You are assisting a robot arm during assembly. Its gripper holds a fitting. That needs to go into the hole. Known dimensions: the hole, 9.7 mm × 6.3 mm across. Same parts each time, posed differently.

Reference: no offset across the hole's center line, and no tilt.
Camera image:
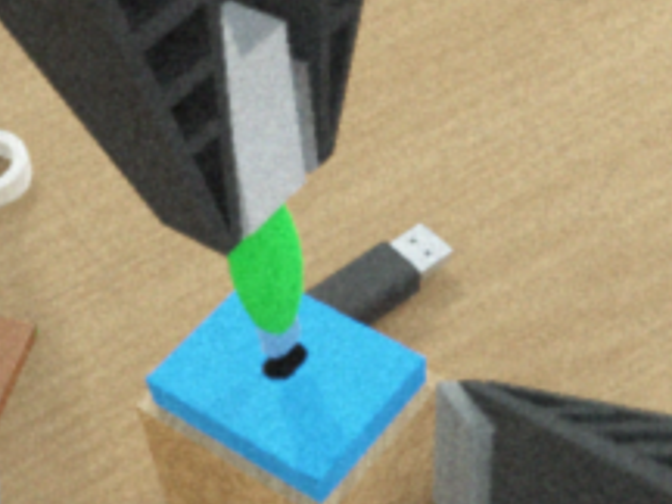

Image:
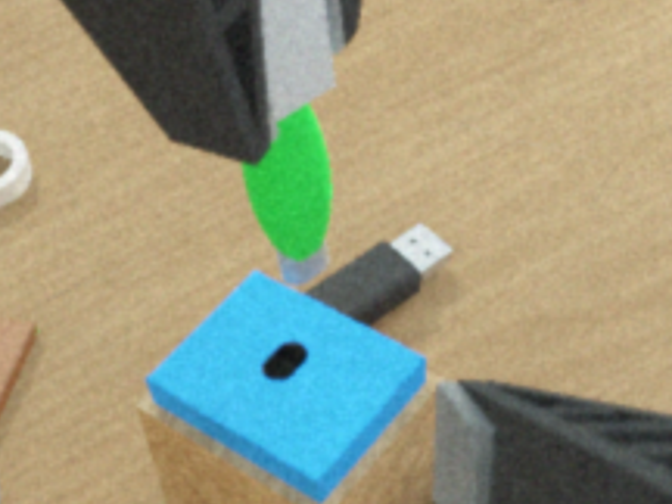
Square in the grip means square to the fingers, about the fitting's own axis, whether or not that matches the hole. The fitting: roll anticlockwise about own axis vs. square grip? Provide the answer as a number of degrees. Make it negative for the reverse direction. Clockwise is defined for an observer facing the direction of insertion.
-24

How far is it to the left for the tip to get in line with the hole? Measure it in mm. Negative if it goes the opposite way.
6.2

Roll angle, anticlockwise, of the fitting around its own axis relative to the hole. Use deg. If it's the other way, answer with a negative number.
-15

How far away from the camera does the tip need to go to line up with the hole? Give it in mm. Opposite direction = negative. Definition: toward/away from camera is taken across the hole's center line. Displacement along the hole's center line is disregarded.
4.9

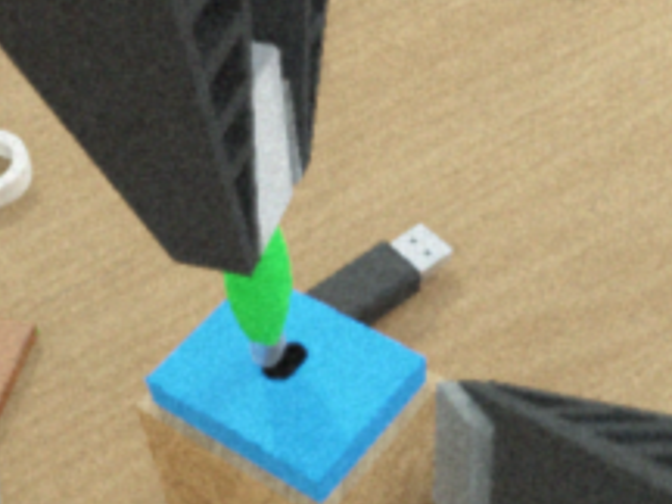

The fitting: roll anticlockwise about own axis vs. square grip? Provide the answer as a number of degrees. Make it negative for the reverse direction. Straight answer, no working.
0

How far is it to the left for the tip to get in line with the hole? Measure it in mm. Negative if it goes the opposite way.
-2.5

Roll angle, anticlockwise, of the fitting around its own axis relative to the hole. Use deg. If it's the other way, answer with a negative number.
18

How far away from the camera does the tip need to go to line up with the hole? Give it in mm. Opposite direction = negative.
-3.0

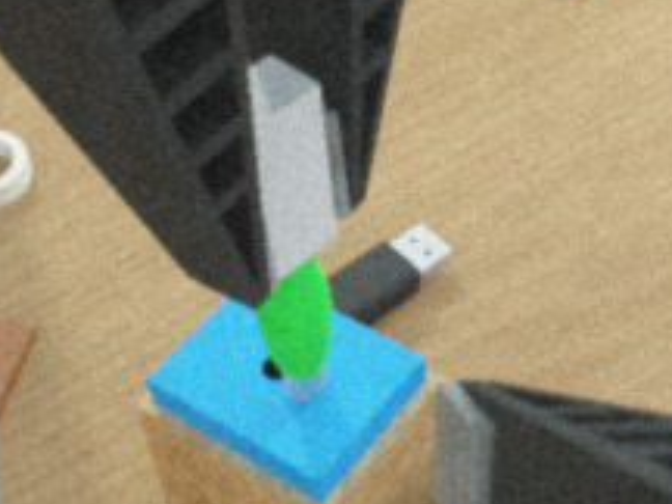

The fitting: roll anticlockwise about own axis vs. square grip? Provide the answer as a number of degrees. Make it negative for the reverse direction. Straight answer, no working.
-10

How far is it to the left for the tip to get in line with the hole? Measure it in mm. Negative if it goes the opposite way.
3.1

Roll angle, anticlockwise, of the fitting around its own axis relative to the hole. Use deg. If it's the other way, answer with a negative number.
-10

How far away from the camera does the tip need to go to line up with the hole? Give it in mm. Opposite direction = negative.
7.8

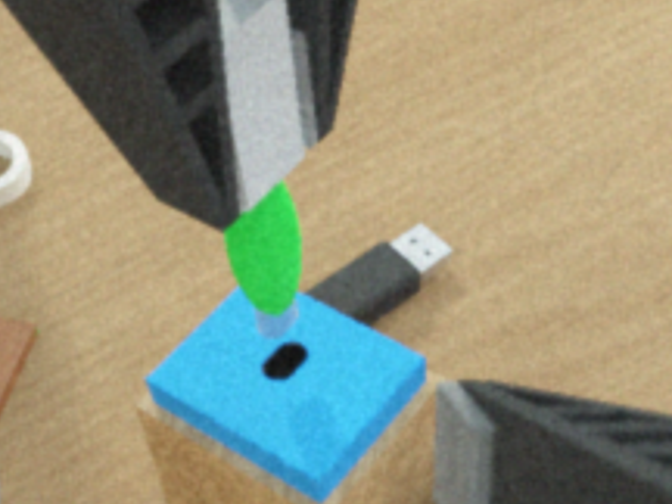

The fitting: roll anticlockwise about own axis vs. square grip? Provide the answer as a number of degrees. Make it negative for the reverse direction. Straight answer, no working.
0

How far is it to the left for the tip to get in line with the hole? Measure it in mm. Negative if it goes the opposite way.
0.2

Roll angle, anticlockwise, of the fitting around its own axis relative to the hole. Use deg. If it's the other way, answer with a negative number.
0

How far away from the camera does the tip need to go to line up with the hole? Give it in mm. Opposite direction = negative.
-0.1

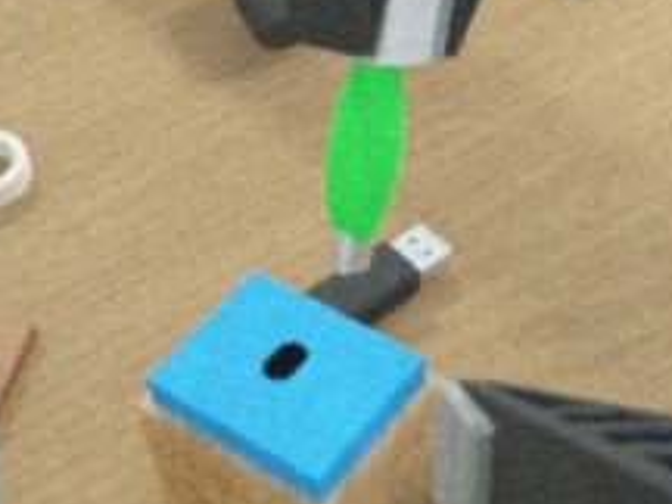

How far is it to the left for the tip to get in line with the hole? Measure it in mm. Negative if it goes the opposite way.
13.5

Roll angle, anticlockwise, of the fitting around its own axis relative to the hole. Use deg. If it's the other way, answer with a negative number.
-4

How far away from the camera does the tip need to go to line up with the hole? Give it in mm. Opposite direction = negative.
-3.6
